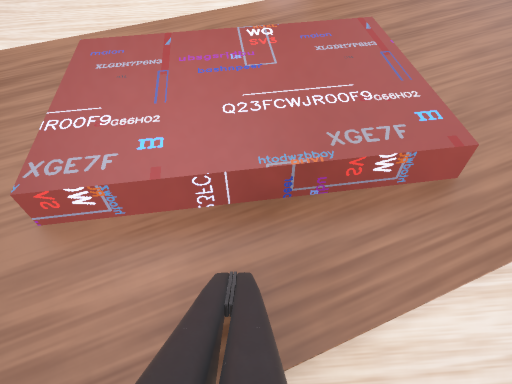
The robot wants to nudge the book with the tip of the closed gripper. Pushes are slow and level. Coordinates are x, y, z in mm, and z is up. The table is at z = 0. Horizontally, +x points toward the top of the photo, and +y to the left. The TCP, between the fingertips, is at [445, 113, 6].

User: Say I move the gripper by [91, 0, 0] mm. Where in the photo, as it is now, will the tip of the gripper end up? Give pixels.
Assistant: [240, 120]

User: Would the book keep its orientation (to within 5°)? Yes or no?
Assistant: Yes
